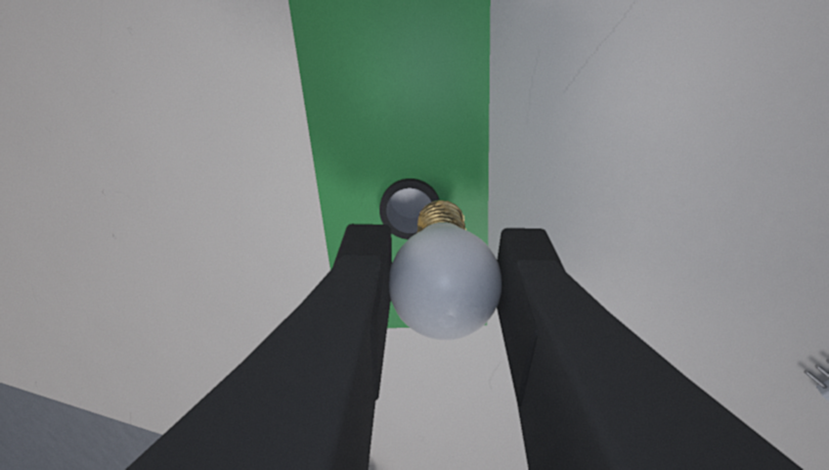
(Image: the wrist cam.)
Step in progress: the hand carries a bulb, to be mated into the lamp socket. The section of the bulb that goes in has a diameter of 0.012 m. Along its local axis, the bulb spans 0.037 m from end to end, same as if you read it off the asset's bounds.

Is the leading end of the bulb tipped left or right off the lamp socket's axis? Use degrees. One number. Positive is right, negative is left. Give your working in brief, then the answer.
Leading end at [440, 219]
30 mm back along its center line: [445, 295]
If it were straight, that would be at [445, 275]
The difference has a component of 1.4 px right
At about 5.25 px/mm, that's 1.4 / 5.25 = 0.3 mm
Its rear end leans asin(0.3 / 30) = 1° that way, so its leading end points left
Final answer: -1

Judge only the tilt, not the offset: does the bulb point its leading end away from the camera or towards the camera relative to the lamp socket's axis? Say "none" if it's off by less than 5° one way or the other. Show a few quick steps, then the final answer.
If it were straight, the bulb would be seen about 21° from end-on
It's seen about 29° from end-on
Its rear end leans 29 - 21 = 8° away from the camera, so its leading end points towards the camera
Final answer: towards
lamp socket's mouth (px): [409, 211]
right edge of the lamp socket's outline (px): [433, 211]
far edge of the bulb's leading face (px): [439, 238]
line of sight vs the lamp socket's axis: 19°
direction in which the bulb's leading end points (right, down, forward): [0.02, -0.52, 0.85]
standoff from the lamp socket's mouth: 6.2 mm
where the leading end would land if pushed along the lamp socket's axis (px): [440, 211]
